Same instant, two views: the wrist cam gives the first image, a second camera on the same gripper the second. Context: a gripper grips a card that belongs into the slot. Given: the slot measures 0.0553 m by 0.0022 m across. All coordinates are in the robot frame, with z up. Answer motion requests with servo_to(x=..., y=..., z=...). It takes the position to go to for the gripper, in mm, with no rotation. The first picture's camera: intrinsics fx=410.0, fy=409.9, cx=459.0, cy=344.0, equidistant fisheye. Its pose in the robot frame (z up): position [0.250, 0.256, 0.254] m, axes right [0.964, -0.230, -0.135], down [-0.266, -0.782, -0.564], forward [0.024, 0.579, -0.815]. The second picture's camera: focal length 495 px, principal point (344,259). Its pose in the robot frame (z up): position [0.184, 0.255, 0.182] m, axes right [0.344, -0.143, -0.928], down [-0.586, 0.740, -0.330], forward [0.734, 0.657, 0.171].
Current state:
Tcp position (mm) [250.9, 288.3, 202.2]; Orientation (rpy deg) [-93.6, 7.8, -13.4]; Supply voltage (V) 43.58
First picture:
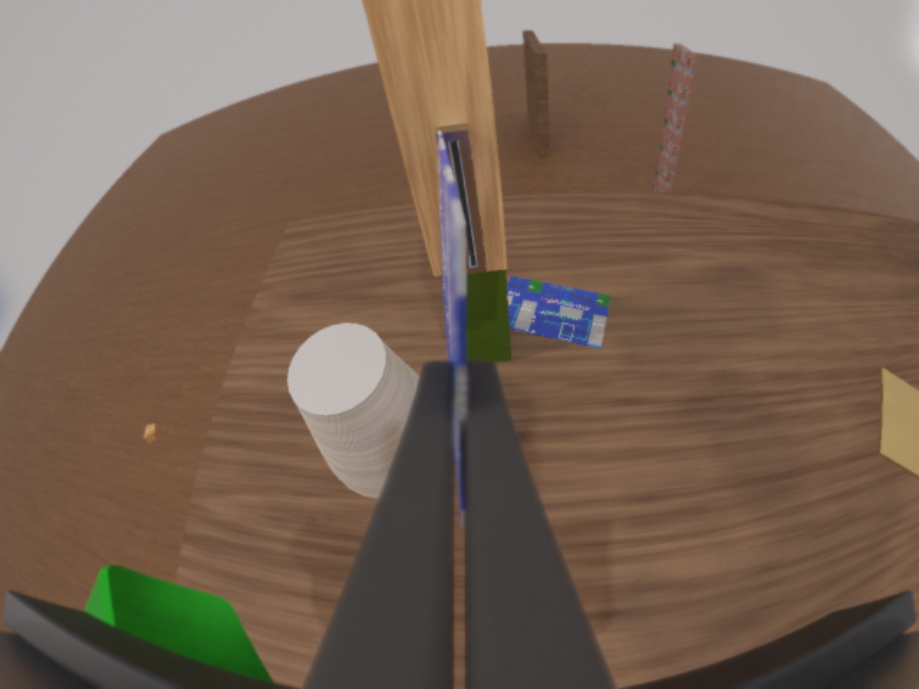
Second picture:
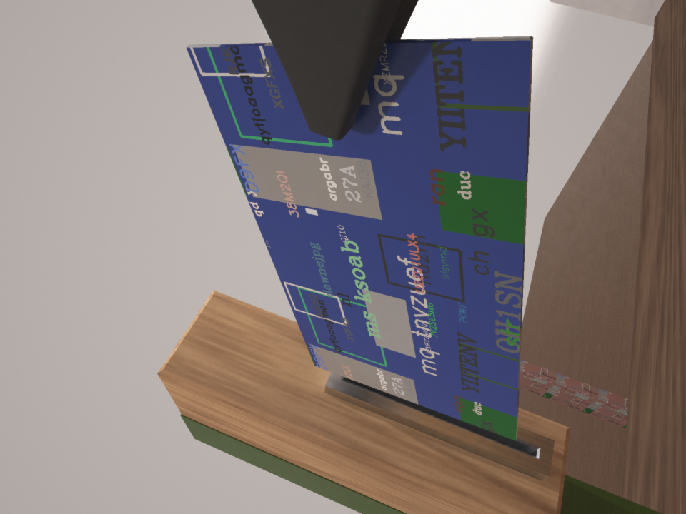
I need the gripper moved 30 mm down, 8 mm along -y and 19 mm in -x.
servo_to(x=231.9, y=280.3, z=172.2)
